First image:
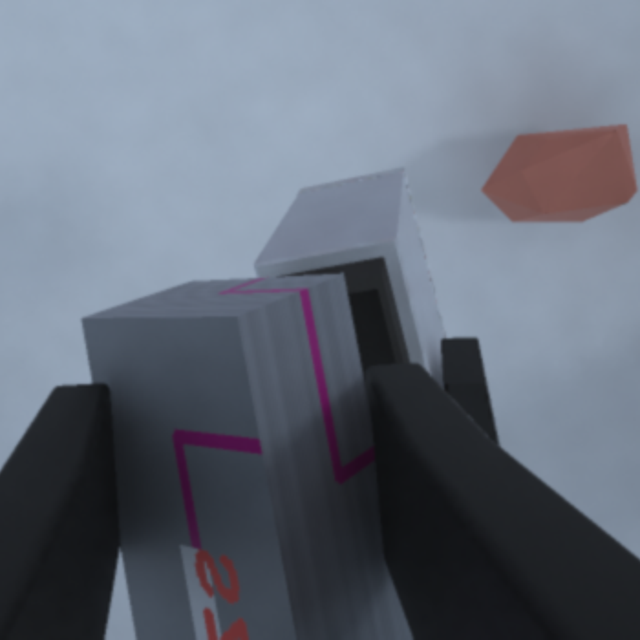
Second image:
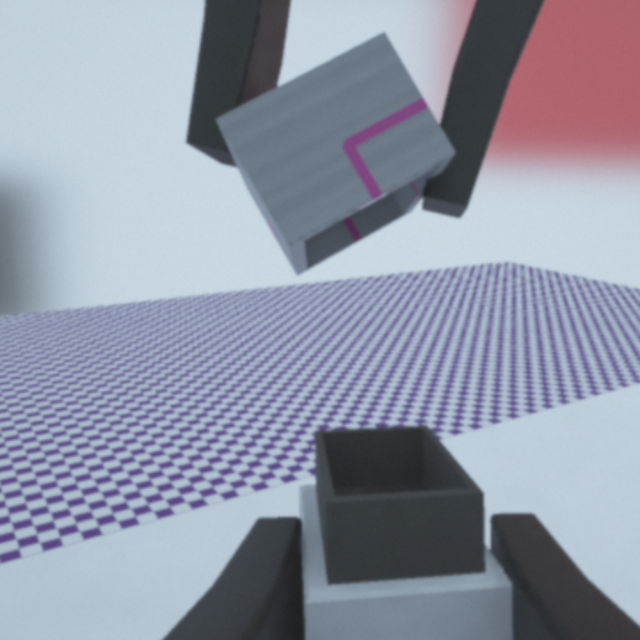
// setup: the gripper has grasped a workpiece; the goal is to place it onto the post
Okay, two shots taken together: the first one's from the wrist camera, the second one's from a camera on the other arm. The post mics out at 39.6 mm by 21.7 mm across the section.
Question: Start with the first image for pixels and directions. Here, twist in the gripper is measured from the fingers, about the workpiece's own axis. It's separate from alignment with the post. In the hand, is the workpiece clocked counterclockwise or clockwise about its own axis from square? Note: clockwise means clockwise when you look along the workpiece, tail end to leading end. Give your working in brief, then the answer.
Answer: Across its leading end, its midline runs from [262, 277] to [325, 616]
Square in the fingers, that would run from [284, 278] to [302, 608]
So it's rolled about 10° counterclockwise
=> counterclockwise
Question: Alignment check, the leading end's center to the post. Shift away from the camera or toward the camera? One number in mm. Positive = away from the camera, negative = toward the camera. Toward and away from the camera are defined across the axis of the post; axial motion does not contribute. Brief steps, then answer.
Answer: The first image: leading end at [293, 444], post at [347, 392]
The second image: leading end at [363, 225], post at [385, 456]
Let g be the gap along the axis, d the offset away from the first image's camera, and s the offset to the right in the first image
s ≈ -6.2 mm
In the first image it looks 8.3 mm out along the axis: 0.42 g + 0.91 d + 0.04 s = 8.3
In the second image it looks 39.2 mm out along the axis: 0.96 g - 0.26 d - 0.09 s = 39.2
Solving: g = 38.0 mm, d = -8.2 mm
=> 8.2
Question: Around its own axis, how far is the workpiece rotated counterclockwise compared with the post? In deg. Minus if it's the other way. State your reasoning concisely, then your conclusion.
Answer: Across its leading end, its midline runs from [262, 277] to [325, 616]
Matched to the post, that would run from [261, 277] to [326, 616]
So it's rolled about 0°
=> 0
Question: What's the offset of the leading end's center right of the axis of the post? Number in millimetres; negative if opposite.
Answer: -6.2
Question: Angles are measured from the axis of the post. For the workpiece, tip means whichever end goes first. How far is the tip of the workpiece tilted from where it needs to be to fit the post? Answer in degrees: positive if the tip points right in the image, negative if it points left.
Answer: +29°
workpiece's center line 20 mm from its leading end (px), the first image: [191, 507]
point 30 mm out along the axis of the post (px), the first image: [331, 481]
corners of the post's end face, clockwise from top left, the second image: [314, 430], [426, 424], [484, 493], [325, 503]
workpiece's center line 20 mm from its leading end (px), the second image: [306, 127]
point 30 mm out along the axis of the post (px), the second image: [382, 272]
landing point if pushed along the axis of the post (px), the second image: [366, 441]
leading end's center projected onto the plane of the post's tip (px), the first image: [323, 340]
